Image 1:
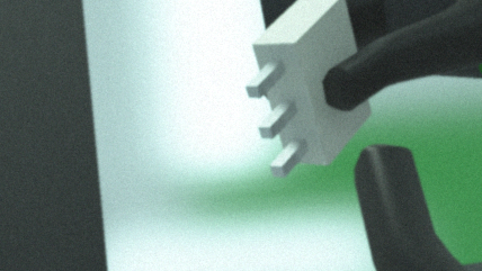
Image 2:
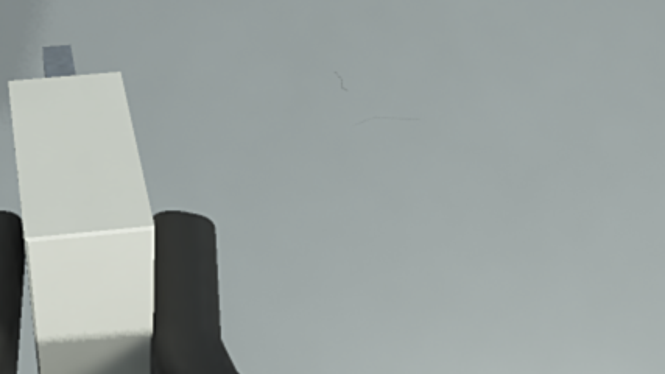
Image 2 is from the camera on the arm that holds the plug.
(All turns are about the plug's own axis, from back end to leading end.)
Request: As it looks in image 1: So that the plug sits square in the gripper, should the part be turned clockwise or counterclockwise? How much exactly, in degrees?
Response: 0.0 deg
